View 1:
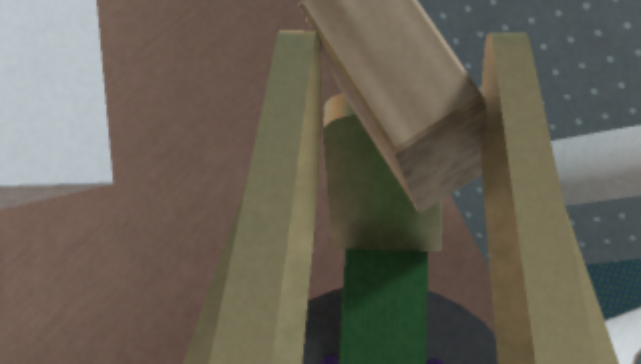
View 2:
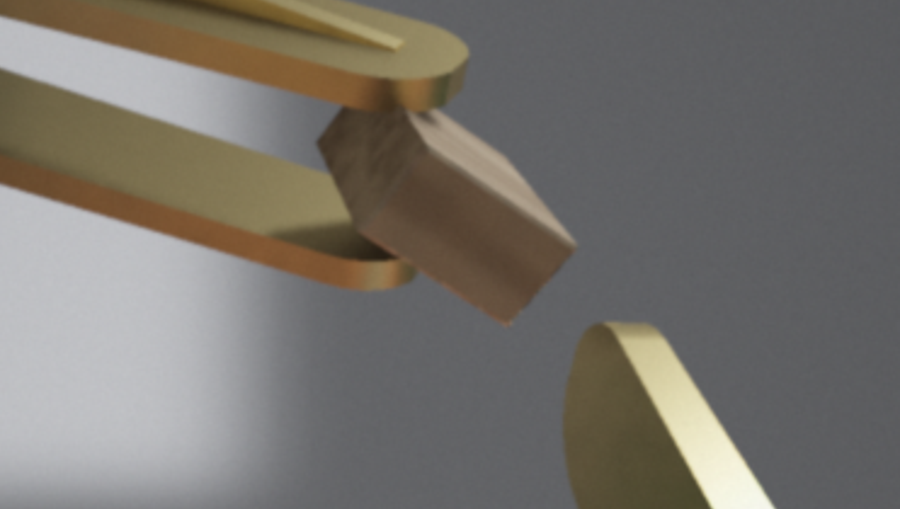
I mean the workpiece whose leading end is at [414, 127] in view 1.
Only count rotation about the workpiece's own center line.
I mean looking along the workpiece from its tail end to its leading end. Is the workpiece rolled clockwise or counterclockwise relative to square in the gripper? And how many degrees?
counterclockwise, 32 deg
